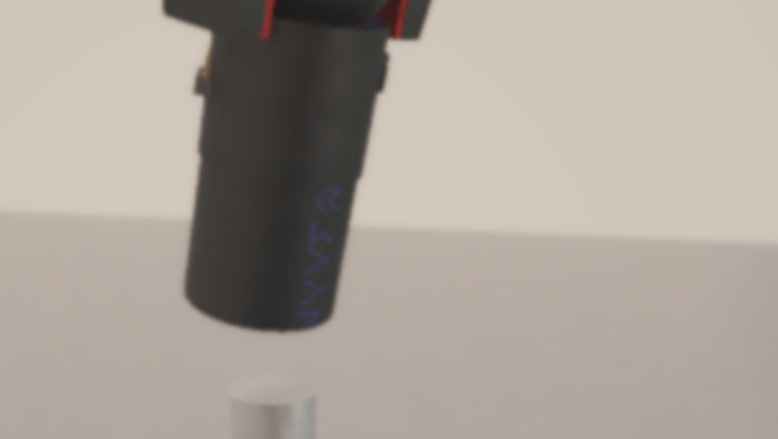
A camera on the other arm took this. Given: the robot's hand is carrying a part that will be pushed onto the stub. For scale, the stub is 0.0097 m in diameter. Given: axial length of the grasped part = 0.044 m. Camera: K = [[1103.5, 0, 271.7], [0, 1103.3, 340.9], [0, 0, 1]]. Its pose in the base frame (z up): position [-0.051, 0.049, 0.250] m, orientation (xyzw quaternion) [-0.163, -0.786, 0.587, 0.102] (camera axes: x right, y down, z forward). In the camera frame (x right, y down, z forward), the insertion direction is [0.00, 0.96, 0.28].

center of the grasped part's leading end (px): [258, 301]
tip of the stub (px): [272, 390]
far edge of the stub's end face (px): [271, 376]
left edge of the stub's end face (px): [227, 390]
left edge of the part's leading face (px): [182, 291]
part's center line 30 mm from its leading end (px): [302, 16]
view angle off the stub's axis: 71°
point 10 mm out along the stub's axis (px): [272, 301]
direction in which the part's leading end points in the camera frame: [-0.15, 0.90, 0.41]
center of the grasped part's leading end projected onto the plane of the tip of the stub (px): [258, 389]

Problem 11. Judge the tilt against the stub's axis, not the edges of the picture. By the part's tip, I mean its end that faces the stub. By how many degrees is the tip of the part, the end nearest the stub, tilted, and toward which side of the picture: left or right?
8° to the left

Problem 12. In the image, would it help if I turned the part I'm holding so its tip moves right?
Yes

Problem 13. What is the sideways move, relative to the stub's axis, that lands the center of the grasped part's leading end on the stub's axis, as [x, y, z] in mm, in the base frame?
[-1.3, 0.7, 0.0]

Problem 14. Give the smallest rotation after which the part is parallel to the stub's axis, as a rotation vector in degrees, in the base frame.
[10, 5, 0]

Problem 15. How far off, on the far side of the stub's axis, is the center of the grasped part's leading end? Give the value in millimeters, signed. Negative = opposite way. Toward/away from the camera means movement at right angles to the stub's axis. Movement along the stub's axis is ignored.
0.2

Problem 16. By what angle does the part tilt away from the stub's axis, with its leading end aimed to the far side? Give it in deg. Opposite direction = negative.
8

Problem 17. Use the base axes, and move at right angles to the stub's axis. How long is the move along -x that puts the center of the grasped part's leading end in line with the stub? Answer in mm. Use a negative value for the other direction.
1.3

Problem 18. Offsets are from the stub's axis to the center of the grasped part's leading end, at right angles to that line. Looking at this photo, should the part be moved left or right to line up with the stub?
It should be moved right.

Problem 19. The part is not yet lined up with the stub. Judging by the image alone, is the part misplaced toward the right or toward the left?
Toward the left

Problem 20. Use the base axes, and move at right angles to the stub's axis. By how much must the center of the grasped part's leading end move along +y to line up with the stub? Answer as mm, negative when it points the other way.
0.7
